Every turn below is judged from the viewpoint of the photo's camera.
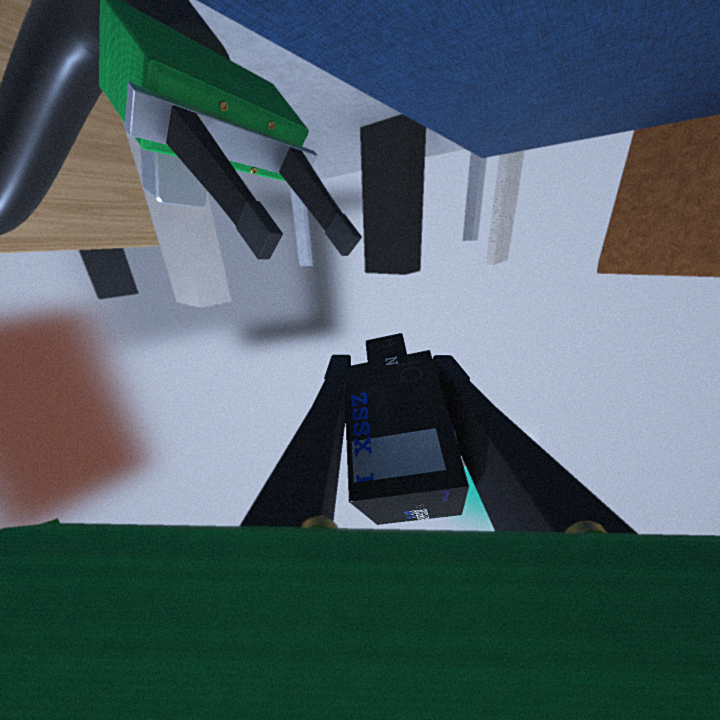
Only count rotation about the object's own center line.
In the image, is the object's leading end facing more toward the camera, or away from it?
Away
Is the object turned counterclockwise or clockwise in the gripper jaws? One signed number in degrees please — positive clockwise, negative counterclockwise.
-12.7
